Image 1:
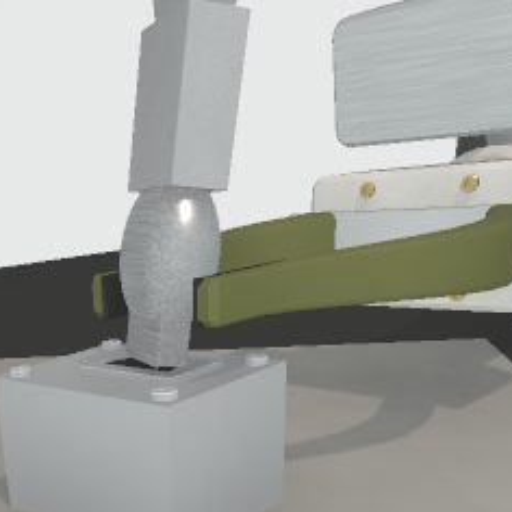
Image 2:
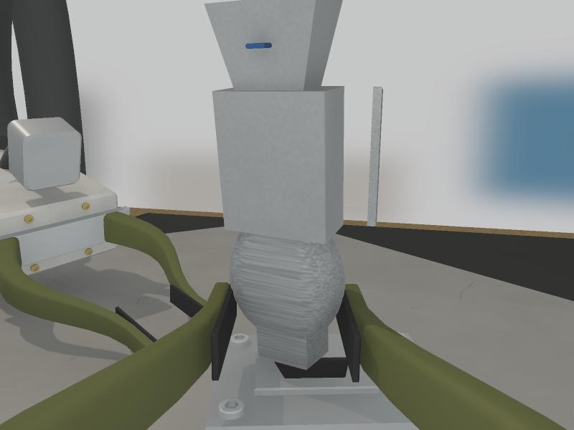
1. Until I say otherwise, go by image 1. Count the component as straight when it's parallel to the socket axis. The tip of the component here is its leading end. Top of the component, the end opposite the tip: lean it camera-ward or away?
Camera-ward

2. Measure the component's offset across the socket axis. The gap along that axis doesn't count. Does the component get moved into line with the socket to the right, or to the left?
left

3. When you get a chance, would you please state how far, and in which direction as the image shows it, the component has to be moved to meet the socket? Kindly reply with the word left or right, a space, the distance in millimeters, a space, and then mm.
left 2 mm

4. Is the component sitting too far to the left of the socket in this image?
No

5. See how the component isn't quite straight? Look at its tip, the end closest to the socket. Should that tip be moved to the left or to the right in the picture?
Right

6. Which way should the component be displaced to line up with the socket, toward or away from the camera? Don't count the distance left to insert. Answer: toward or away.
away
